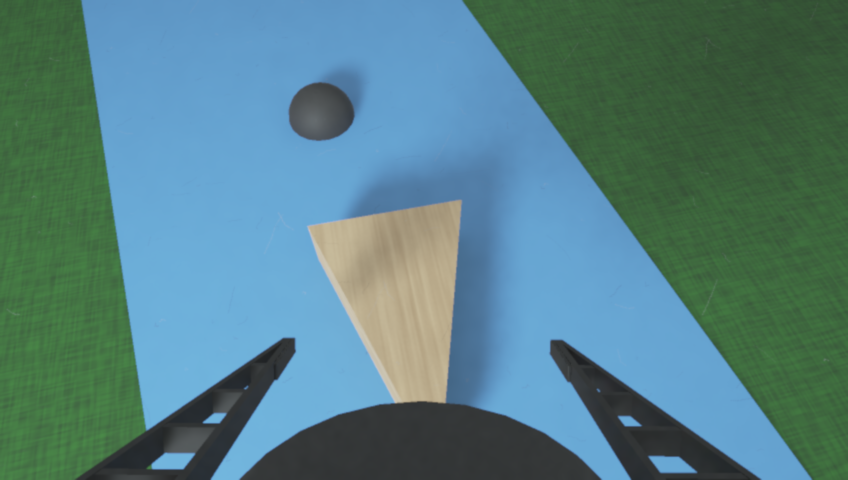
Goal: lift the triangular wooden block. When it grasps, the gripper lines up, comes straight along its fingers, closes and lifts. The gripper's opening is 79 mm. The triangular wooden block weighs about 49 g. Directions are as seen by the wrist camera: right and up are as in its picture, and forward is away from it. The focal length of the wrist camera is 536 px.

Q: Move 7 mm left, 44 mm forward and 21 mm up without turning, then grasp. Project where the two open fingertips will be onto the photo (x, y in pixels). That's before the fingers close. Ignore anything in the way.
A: [304, 270] and [505, 271]

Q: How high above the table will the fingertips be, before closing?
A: 18 mm

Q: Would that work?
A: Yes
